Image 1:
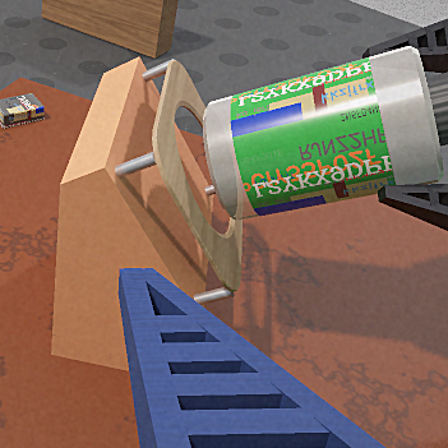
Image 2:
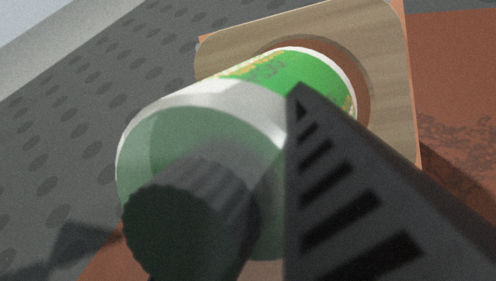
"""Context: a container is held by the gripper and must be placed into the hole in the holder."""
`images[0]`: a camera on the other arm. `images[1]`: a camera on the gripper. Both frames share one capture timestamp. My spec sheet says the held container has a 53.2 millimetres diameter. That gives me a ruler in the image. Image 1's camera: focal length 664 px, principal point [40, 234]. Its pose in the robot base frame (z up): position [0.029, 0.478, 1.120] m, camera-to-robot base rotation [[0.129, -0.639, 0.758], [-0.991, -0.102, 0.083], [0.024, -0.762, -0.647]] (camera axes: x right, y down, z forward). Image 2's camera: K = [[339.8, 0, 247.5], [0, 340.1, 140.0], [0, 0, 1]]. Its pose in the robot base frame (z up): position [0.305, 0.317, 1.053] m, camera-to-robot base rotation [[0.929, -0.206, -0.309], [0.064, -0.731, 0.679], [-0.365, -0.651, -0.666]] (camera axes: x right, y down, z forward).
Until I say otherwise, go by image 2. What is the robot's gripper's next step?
Swing the container's back end 6.3° up in the image, pivoting on its leading end. Then push it straight in.
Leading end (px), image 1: [221, 162]
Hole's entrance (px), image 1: [206, 168]
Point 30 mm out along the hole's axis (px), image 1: [272, 145]
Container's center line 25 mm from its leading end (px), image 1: [279, 148]
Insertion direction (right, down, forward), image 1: [-0.82, 0.28, 0.50]
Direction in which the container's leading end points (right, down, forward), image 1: [-0.86, 0.18, 0.48]
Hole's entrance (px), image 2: [298, 109]
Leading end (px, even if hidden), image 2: [292, 109]
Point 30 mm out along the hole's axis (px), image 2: [281, 123]
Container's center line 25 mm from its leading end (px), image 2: [276, 129]
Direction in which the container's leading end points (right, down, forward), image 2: [0.36, -0.36, 0.86]
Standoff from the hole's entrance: 7.5 mm
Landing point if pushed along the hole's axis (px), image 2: [296, 106]
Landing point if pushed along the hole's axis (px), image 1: [204, 167]
